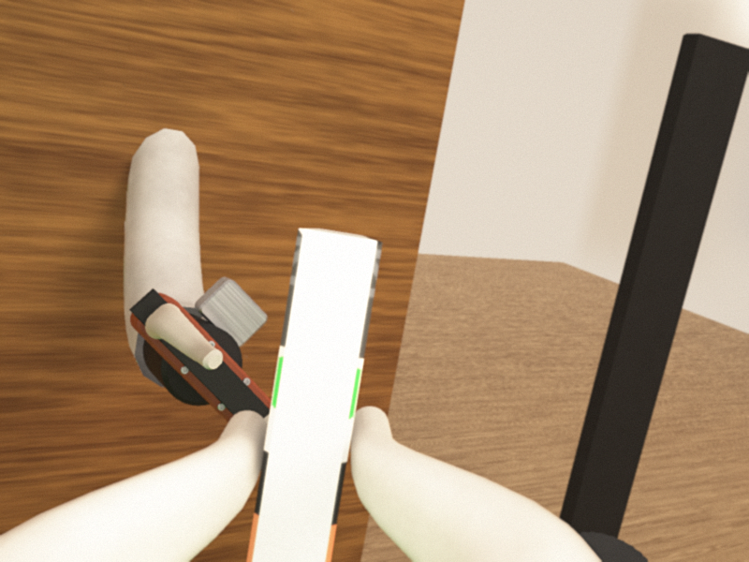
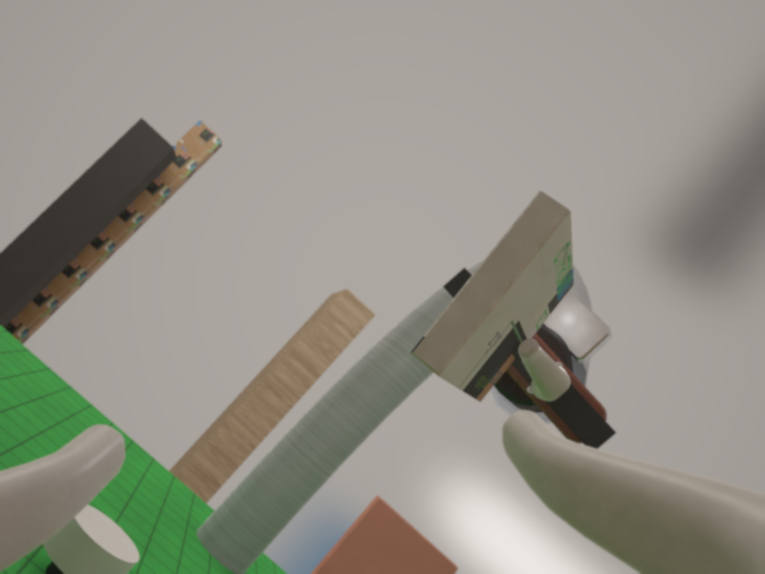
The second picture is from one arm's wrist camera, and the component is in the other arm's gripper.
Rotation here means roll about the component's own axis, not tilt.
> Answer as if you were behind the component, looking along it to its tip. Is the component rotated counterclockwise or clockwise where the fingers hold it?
Clockwise
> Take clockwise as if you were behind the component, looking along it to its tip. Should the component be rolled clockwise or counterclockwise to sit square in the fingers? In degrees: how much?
Counterclockwise, 11 degrees
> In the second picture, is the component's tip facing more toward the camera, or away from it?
Toward
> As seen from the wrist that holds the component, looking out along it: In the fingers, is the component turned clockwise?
Yes
